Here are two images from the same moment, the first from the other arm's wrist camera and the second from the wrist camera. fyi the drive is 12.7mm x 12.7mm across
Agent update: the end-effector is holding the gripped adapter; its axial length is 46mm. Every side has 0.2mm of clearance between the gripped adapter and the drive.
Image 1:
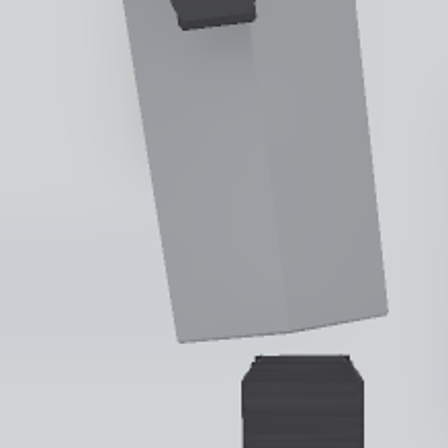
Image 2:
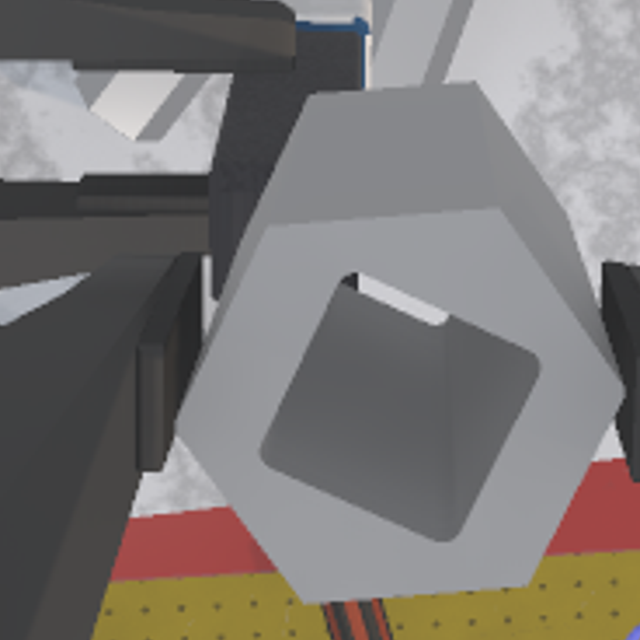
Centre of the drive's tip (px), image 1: [302, 358]
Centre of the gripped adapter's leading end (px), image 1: [278, 325]
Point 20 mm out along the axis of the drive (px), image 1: [299, 160]
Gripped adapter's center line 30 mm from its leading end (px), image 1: [240, 43]
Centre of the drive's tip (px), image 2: [283, 242]
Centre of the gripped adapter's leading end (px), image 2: [404, 227]
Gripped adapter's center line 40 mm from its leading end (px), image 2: [400, 380]
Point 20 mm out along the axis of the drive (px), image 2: [272, 338]
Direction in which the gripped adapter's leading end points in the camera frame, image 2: [-0.02, -0.19, 0.98]
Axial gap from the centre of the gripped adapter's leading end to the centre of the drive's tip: 3 mm
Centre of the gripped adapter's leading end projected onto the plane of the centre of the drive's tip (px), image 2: [403, 214]
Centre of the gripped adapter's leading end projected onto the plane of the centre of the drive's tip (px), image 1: [279, 351]
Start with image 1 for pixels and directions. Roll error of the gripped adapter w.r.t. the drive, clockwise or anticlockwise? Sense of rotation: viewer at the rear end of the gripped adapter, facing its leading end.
Clockwise
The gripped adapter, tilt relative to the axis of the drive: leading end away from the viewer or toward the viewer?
Away
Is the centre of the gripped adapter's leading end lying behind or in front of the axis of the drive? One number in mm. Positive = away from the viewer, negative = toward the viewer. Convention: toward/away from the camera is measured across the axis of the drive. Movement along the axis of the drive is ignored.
10
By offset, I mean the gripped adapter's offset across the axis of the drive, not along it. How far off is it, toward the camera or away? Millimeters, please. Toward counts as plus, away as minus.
-10 mm
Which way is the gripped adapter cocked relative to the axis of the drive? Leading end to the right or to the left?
Right
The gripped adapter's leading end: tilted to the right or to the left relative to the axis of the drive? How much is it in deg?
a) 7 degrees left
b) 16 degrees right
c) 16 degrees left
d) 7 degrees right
d
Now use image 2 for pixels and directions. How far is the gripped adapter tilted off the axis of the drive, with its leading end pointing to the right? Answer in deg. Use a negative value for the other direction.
2
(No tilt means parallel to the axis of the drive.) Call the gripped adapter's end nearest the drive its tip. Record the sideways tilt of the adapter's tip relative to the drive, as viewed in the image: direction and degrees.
Right, 2°
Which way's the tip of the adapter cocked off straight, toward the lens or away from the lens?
Away
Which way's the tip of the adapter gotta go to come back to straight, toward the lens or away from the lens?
Toward
